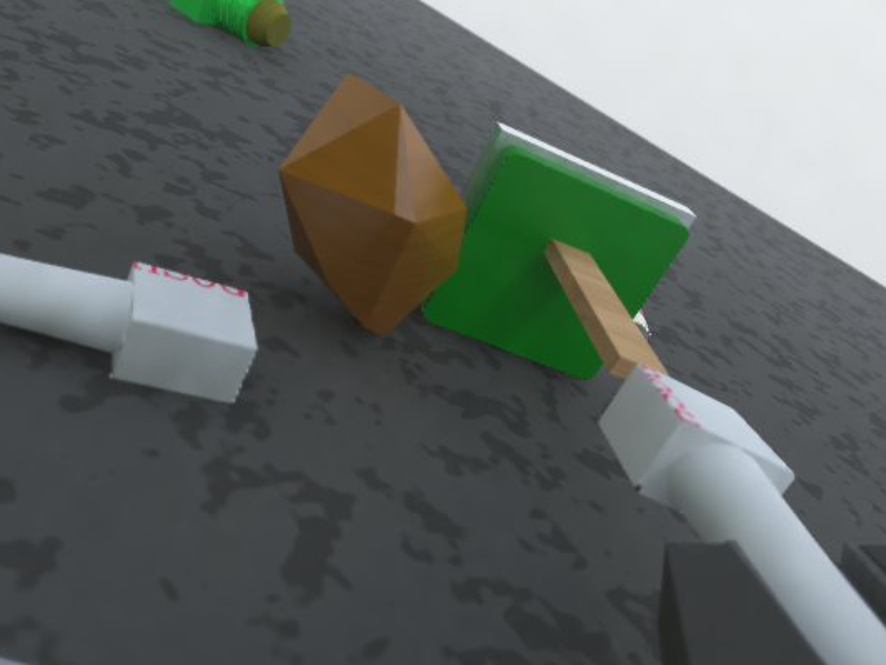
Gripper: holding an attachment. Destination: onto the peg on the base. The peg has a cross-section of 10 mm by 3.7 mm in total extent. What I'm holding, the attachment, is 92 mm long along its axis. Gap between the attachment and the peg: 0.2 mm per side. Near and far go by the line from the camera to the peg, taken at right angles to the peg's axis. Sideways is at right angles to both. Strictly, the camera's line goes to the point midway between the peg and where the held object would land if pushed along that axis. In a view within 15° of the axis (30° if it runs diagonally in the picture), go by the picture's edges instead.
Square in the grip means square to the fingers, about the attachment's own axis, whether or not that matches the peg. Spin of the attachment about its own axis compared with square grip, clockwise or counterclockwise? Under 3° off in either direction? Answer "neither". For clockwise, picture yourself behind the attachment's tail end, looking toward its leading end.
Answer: Clockwise

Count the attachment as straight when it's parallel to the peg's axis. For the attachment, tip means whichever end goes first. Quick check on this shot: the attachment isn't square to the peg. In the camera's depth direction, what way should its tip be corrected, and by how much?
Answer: Toward the camera, 10°

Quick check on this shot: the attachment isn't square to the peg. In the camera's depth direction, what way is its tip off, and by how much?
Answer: Away from the camera, 10°

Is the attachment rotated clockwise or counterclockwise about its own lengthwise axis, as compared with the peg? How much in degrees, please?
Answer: 3° clockwise

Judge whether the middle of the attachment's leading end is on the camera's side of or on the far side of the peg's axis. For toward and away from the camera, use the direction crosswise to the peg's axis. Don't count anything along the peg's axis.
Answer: Camera's side
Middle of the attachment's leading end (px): [665, 416]
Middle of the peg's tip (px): [639, 374]
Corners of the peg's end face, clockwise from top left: [620, 356], [669, 375], [657, 391], [609, 373]
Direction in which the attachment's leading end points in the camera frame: [0.01, -0.34, 0.94]

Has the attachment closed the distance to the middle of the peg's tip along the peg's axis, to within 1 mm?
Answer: No
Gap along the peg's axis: 14.4 mm
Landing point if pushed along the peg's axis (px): [636, 367]
